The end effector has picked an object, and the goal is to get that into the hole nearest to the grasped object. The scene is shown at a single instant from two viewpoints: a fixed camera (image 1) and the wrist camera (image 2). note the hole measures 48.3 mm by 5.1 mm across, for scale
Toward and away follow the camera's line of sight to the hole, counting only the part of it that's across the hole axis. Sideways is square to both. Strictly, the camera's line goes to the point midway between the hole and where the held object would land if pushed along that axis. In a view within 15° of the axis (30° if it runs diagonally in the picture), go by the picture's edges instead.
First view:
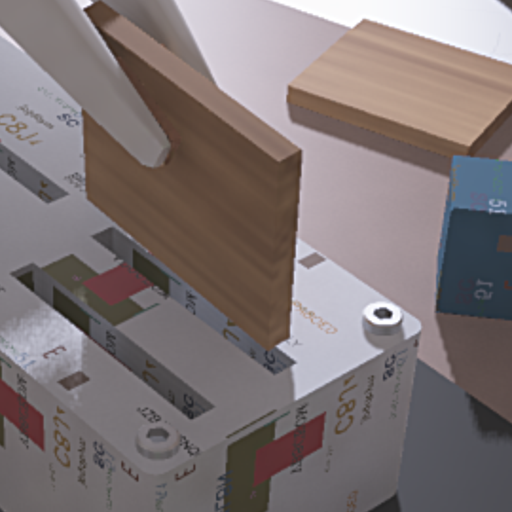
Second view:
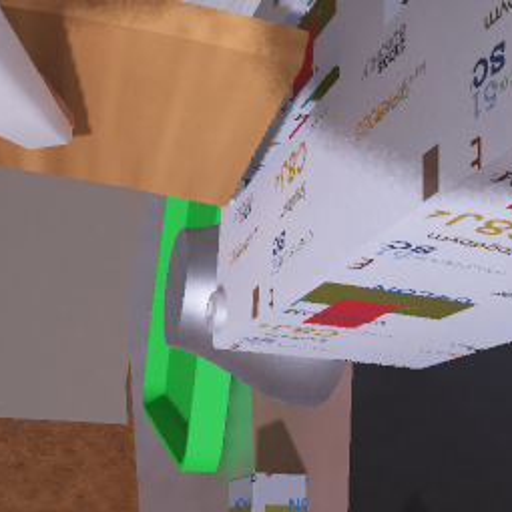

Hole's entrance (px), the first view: [189, 296]
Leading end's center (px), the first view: [184, 266]
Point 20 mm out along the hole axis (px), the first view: [193, 199]
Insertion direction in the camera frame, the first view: [-0.03, 0.75, 0.66]
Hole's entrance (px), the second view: [275, 136]
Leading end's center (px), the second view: [260, 134]
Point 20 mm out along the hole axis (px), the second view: [137, 115]
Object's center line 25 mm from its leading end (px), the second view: [81, 97]
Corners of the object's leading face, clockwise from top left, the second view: [309, 31], [303, 66], [226, 207], [232, 181]
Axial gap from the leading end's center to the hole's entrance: 3.3 mm
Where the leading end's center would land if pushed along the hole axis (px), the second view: [283, 138]
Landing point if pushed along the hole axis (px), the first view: [183, 282]
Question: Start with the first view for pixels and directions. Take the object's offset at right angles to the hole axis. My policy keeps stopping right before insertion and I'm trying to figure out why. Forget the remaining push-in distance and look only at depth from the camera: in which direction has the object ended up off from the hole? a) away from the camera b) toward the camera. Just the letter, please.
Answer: a
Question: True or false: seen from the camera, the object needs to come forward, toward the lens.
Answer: True
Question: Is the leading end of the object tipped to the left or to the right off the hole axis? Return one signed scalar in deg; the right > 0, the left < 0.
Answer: 1.4
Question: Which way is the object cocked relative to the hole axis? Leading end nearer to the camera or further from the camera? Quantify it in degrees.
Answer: Further, 7.8°
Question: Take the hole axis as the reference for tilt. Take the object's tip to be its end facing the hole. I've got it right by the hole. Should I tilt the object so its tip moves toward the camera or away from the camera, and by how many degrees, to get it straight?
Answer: Tip toward the camera, 7.8°
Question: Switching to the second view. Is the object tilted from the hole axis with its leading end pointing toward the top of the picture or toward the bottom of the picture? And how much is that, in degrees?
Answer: Down, 3.5°
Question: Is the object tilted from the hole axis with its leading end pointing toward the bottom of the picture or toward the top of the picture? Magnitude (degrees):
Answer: Down, 3.5°
